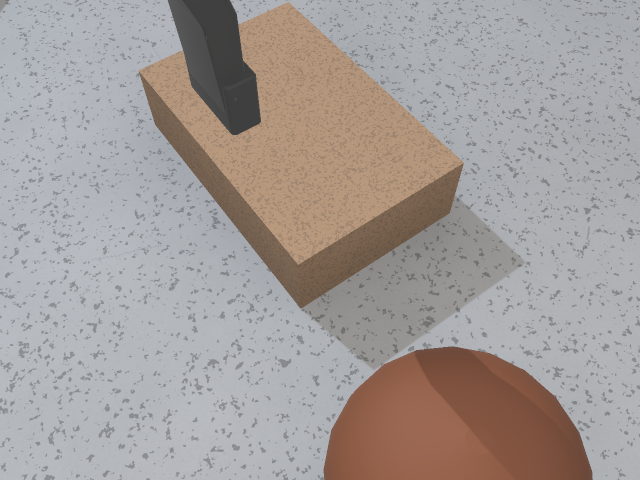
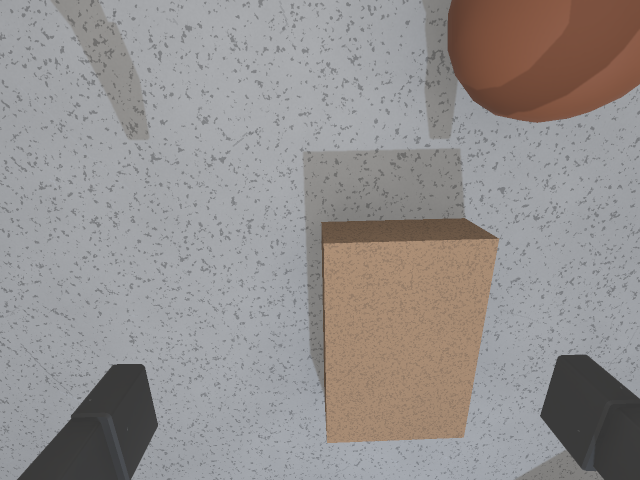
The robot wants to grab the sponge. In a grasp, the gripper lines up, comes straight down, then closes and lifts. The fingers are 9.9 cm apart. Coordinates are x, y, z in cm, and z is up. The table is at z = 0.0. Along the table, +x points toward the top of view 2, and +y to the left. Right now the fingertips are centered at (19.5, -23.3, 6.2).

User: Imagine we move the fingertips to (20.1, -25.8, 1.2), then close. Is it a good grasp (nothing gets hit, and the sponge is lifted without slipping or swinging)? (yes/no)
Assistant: yes

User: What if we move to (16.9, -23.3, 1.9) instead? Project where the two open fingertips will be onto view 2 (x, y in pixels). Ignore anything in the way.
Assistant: (213, 363) and (458, 358)

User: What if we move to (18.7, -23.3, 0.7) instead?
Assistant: (217, 306) and (452, 302)

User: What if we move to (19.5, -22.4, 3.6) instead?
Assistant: (162, 333) and (466, 328)

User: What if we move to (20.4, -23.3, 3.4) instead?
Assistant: (187, 305) and (495, 300)

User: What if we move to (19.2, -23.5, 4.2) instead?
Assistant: (192, 354) and (509, 347)
